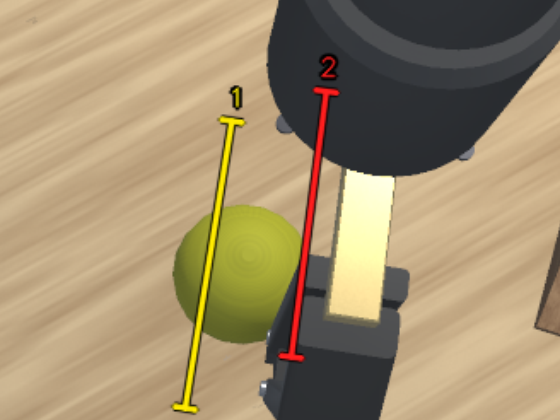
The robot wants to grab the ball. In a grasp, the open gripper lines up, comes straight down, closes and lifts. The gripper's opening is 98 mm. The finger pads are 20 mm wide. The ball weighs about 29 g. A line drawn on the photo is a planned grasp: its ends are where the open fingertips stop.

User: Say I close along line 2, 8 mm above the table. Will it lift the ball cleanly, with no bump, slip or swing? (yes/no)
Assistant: no
